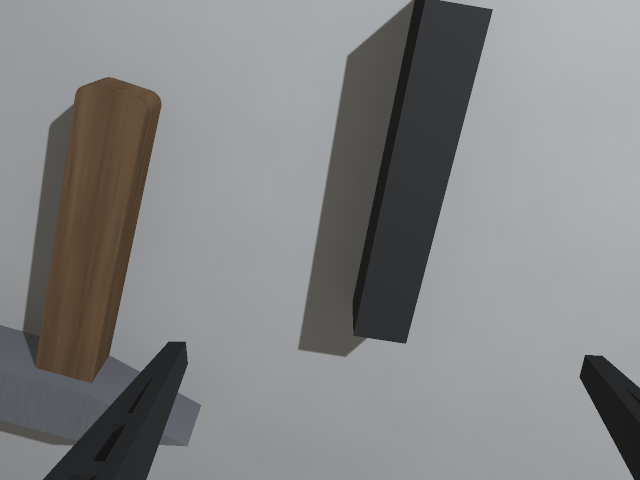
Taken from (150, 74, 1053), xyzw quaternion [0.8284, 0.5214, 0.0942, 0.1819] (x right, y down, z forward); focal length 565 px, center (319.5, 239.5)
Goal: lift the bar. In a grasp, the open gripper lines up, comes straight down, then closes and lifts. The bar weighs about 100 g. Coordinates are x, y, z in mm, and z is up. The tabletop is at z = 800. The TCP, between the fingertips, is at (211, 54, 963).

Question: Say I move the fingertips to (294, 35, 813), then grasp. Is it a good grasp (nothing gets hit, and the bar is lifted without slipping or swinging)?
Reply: Yes

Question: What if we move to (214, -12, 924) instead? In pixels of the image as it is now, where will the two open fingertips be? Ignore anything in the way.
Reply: (27, 363) and (292, 372)

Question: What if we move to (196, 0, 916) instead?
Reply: (35, 282) and (304, 290)

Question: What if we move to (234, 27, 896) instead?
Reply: (204, 315) and (435, 323)

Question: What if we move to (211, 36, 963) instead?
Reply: (107, 385) and (487, 398)

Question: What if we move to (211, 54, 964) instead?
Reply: (185, 355) and (583, 368)

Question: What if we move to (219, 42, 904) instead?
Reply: (215, 271) and (469, 278)

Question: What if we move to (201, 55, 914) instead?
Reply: (213, 215) and (498, 223)
